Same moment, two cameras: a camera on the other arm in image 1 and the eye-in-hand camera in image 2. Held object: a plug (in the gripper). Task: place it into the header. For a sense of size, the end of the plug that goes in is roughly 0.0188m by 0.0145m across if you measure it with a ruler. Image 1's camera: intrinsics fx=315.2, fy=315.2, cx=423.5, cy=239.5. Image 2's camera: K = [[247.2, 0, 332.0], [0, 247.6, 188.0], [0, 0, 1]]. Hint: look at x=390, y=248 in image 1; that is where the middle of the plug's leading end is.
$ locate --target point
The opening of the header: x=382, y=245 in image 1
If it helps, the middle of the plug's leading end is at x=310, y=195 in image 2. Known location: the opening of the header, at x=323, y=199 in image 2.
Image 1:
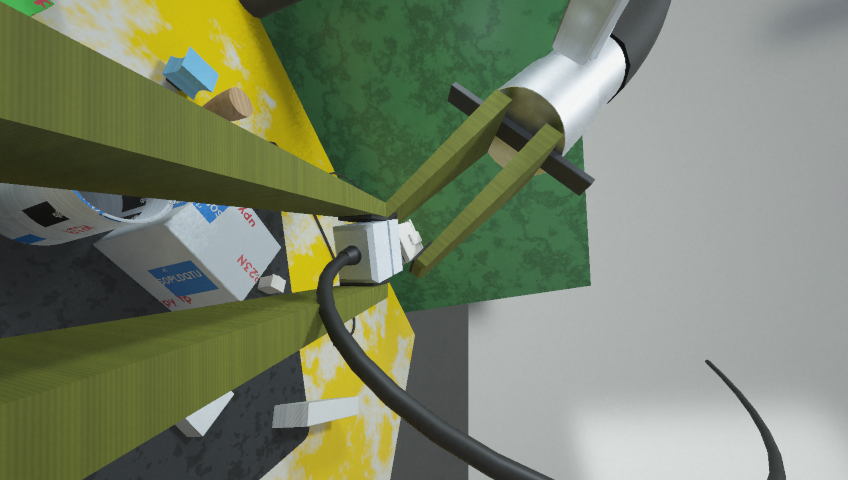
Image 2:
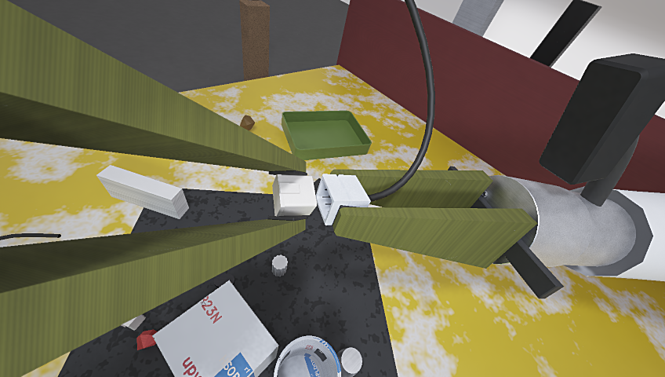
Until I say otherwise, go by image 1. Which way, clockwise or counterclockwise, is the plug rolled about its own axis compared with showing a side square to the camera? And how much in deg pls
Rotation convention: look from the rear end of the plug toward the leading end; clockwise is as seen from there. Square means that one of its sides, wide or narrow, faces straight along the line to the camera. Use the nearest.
3.8 degrees clockwise
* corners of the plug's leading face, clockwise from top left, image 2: x=312, y=174, x=317, y=205, x=309, y=215, x=304, y=187

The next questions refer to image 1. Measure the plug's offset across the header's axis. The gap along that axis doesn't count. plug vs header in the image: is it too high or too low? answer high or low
low
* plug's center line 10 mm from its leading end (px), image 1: x=399, y=245

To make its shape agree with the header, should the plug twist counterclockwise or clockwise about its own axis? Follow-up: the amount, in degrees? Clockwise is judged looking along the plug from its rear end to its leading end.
21.2 degrees counterclockwise

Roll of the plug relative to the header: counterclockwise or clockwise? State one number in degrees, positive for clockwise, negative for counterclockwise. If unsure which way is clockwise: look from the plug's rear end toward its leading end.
+21.2
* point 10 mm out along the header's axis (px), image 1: x=392, y=242
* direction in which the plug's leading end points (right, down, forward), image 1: [-0.36, 0.15, -0.92]
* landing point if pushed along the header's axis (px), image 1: x=383, y=251
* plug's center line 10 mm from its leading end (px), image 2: x=293, y=195
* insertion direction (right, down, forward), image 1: [-0.36, 0.15, -0.92]
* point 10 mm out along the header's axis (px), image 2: x=307, y=199

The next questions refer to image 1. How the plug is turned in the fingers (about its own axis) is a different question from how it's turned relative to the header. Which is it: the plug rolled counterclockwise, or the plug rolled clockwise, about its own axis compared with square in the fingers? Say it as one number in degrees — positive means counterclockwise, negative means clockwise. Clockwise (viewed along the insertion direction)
+26.9
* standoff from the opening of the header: 7.1 mm
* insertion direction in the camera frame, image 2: [0.91, 0.02, 0.41]
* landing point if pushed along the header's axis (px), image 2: x=322, y=195

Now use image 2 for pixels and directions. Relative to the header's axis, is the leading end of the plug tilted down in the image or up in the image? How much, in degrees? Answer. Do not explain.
0.3 degrees up
